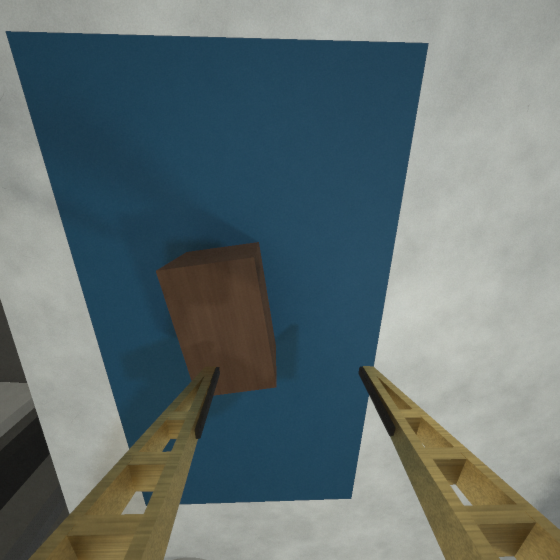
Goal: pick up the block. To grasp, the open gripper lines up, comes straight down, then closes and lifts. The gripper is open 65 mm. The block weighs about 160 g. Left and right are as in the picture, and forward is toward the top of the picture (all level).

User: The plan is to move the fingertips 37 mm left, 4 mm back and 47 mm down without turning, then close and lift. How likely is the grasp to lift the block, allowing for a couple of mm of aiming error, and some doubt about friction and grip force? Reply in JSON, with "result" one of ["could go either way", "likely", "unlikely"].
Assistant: {"result": "could go either way"}

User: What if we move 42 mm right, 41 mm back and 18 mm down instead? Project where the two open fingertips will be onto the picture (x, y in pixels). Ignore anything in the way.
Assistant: (302, 404) and (408, 403)

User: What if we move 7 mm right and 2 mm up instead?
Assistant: (233, 373) and (374, 372)
